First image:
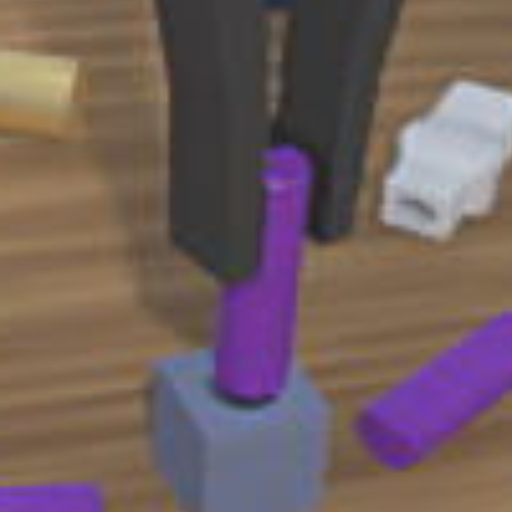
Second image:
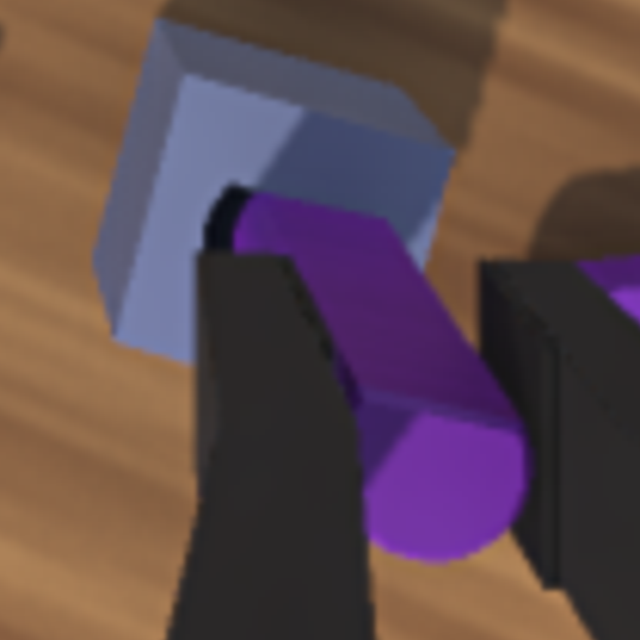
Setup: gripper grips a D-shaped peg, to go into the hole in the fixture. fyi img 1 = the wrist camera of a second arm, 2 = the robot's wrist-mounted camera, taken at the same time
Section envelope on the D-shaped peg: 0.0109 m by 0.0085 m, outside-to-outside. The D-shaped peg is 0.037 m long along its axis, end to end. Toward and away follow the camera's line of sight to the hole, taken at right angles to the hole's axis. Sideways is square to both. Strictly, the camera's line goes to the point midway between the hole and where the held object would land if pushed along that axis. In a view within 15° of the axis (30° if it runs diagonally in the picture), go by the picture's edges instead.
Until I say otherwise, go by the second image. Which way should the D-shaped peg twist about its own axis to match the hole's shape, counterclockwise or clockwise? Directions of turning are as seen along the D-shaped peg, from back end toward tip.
clockwise
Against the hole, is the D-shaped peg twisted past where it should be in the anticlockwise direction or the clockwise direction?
anticlockwise
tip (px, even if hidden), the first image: [251, 376]
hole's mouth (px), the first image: [242, 384]
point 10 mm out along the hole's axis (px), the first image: [246, 329]
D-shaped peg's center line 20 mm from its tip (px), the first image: [262, 264]
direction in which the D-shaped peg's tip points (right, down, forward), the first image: [-0.08, 0.85, 0.52]
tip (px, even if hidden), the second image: [312, 247]
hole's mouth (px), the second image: [283, 246]
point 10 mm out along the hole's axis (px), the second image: [309, 294]
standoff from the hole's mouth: 0.5 mm
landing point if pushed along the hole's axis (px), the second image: [311, 245]
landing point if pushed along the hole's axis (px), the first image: [251, 379]
